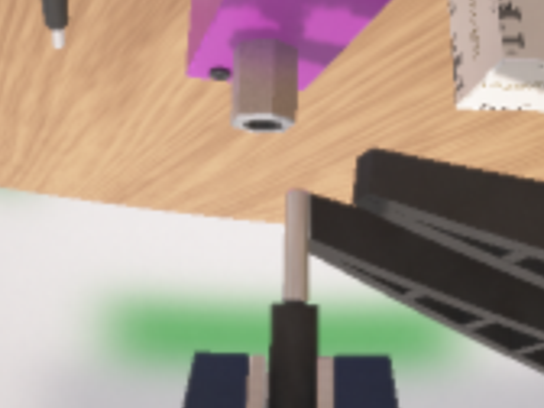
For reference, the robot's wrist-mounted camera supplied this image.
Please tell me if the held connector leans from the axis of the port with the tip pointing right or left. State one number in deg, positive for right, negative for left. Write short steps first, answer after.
Tip at [298, 190]
30 mm back along its center line: [293, 382]
If it were straight, that would be at [297, 382]
The difference has a component of 4.0 px left
At about 6.76 px/mm, that's 4.0 / 6.76 = 0.6 mm
Its rear end leans asin(0.6 / 30) = 1° that way, so its tip points right
So: +1
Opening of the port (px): [263, 125]
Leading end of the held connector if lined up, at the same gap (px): [261, 188]
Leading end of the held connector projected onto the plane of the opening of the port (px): [299, 127]
